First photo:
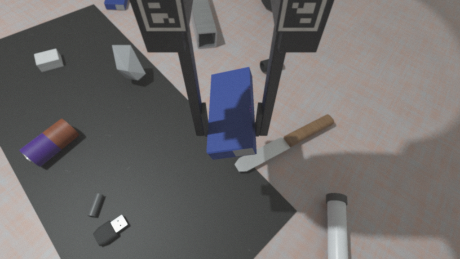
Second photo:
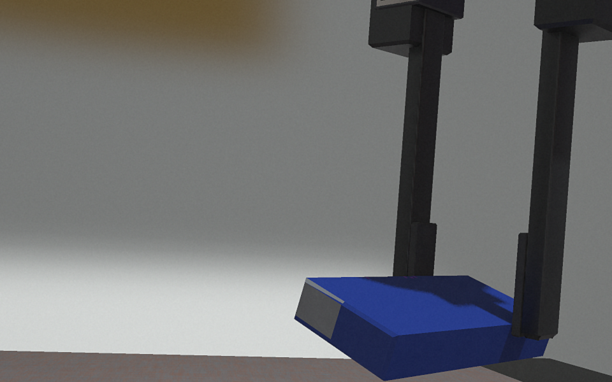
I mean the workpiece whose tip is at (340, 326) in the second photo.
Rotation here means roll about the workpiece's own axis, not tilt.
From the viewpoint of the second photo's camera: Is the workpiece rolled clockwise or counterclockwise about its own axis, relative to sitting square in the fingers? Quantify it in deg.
Clockwise, 16°

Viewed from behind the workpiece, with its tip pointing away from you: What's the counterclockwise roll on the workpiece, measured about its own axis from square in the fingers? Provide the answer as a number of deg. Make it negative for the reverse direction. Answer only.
16

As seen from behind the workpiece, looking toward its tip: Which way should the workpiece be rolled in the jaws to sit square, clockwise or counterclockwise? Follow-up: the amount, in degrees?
Clockwise, 16°

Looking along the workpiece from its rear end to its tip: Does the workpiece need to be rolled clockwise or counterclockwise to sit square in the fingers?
Clockwise
